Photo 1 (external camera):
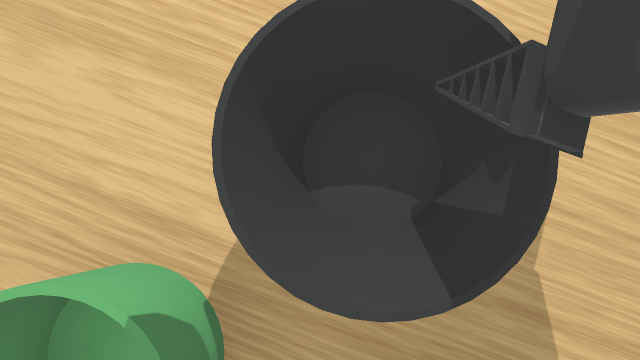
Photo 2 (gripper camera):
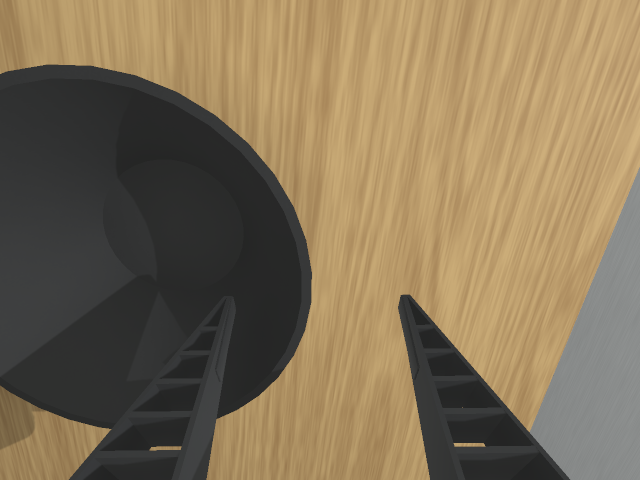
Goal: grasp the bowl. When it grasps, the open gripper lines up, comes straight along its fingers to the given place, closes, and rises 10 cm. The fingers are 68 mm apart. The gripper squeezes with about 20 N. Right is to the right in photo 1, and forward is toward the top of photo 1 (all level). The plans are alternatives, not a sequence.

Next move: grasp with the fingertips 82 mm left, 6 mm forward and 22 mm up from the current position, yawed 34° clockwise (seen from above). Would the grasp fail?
Yes

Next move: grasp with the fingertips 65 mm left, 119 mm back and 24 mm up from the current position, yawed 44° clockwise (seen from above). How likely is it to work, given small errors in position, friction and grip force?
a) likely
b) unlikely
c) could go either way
b

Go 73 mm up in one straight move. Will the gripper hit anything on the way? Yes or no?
No
